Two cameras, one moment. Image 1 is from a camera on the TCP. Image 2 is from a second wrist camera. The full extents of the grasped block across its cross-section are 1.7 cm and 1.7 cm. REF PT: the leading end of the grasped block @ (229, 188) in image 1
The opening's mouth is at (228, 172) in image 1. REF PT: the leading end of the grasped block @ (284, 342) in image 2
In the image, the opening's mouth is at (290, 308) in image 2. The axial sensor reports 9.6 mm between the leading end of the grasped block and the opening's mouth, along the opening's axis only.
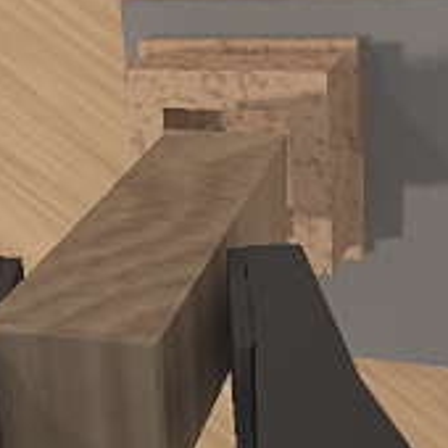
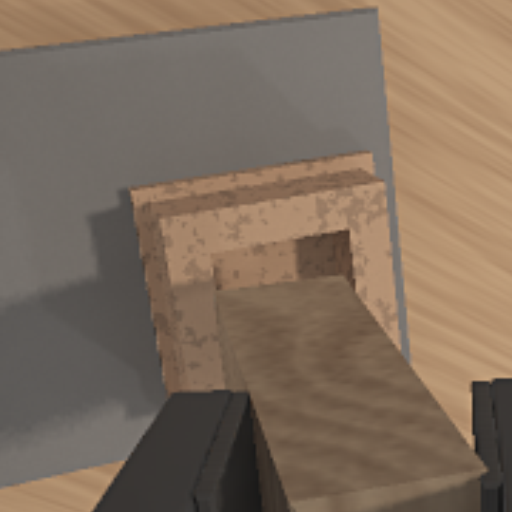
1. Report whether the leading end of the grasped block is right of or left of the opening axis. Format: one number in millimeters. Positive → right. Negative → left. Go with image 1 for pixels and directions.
3.4
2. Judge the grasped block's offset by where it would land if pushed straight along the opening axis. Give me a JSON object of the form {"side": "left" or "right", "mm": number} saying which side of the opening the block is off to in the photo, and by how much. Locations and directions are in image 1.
{"side": "right", "mm": 3.4}
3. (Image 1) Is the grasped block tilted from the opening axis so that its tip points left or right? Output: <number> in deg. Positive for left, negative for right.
5.3
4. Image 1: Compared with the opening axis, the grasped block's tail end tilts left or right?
Right
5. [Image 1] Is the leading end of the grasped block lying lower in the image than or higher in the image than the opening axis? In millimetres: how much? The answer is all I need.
Higher, 1.6 mm
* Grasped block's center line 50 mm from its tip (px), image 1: (112, 359)
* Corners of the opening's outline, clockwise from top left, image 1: (162, 108), (288, 111), (293, 236), (173, 228)
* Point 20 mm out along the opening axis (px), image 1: (180, 221)
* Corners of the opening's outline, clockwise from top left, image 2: (210, 253), (349, 228), (363, 359), (231, 387)
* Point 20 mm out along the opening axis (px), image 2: (330, 353)
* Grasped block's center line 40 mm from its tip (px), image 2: (347, 472)
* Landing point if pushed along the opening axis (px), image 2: (267, 321)
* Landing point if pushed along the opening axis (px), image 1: (249, 165)
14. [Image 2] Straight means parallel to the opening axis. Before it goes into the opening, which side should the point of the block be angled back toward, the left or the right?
It should be angled back toward the left.
